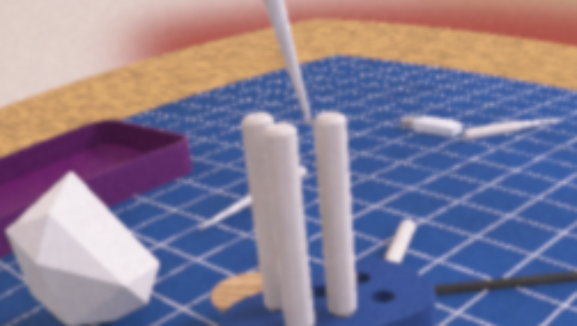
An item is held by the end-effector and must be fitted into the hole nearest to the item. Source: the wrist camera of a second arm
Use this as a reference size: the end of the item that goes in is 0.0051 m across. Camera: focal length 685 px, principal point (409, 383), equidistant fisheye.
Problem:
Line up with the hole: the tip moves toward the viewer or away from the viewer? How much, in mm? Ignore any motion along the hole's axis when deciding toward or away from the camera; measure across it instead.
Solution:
Toward, 1.3 mm

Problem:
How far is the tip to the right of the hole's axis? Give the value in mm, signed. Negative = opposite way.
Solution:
0.9

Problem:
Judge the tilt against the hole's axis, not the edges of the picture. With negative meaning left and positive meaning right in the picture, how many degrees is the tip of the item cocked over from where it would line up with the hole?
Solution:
12°

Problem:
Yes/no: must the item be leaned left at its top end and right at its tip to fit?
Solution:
no
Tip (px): (309, 124)
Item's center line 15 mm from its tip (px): (291, 61)
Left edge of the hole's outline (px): (308, 292)
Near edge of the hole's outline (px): (320, 297)
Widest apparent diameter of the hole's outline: 24 px
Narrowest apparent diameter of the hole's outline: 12 px
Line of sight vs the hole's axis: 60°
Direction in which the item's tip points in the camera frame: [0.22, 0.77, 0.60]
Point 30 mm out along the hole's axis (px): (310, 179)
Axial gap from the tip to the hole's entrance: 42.8 mm
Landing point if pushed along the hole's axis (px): (323, 288)
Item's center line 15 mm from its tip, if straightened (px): (305, 59)
